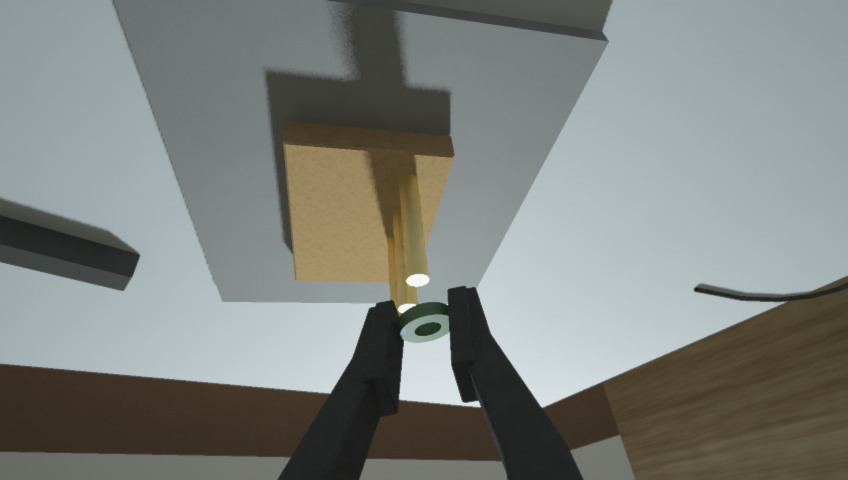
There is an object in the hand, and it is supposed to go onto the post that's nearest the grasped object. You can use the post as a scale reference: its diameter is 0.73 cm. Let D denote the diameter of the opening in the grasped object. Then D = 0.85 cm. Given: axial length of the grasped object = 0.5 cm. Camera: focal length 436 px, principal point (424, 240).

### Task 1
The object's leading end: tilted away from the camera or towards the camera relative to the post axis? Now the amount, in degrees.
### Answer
Away, 2°

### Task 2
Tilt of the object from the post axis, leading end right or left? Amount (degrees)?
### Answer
Left, 7°

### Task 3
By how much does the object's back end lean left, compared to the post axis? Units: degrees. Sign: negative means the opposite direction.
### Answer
-7

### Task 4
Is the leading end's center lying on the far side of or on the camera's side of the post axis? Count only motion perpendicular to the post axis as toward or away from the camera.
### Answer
Far side

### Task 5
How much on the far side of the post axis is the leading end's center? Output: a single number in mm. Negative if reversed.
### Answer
2
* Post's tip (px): (417, 280)
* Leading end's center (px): (424, 316)
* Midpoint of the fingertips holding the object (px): (425, 311)
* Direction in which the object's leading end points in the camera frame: [-0.21, -0.76, 0.61]
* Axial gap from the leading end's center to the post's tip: 12 mm
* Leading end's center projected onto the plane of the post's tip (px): (421, 283)
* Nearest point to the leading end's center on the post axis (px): (421, 313)
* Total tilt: 7°
